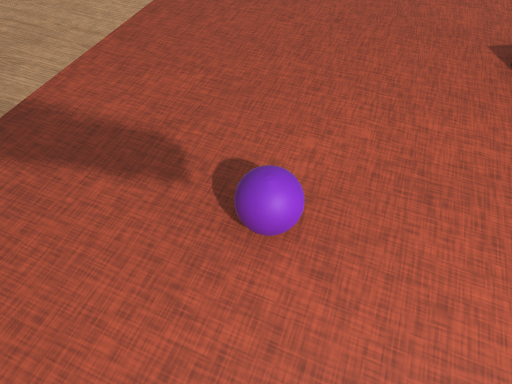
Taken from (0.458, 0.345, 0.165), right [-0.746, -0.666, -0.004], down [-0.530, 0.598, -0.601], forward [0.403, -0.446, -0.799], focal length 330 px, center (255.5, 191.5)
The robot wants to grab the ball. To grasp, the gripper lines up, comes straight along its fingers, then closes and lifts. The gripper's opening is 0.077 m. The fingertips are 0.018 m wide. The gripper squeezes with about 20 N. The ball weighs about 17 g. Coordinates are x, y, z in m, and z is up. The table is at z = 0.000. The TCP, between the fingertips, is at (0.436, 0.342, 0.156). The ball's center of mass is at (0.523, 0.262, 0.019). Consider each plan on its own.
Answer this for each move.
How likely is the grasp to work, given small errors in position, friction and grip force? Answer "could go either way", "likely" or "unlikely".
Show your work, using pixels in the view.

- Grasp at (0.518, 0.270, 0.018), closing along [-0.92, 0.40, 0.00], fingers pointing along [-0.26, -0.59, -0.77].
Open fingertips: (238, 165) and (302, 278)
Their height above the table: 0.018 m
Way in: clear.
The fingers overlap it by 0.016 m from their tips.
Width at the pads: 0.037 m
Once gripped, the pads press on it about 5° from head-on.
Weight: about 17 g
Center of mass: (269, 200)
The pads can hold that.
Answer: likely

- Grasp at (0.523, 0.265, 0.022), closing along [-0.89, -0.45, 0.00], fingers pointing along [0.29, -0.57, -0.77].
Open fingertips: (199, 185) and (339, 216)
Their height above the table: 0.022 m
Way in: clear.
The fingers overlap it by 0.016 m from their tips.
Width at the pads: 0.036 m
Once gripped, the pads press on it about 15° from head-on.
Weight: about 17 g
Center of mass: (269, 200)
The pads can hold that.
Answer: likely
